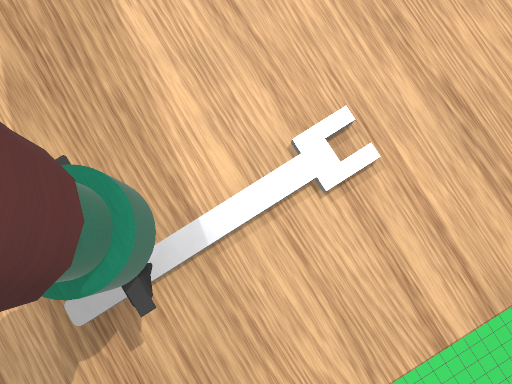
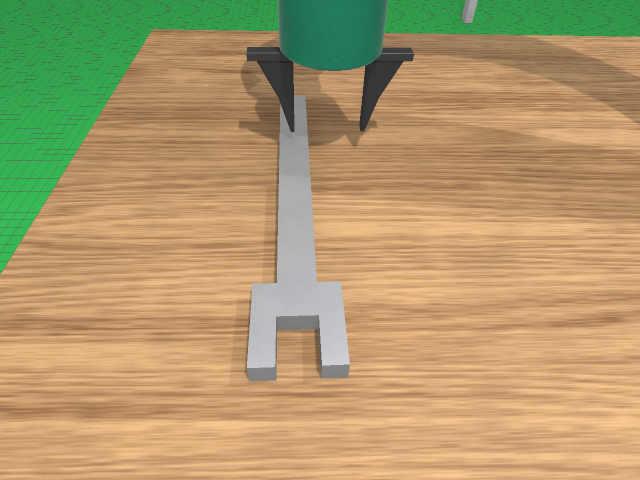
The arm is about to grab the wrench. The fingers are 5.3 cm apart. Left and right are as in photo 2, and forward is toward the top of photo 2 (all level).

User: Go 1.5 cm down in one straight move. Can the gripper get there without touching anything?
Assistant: No
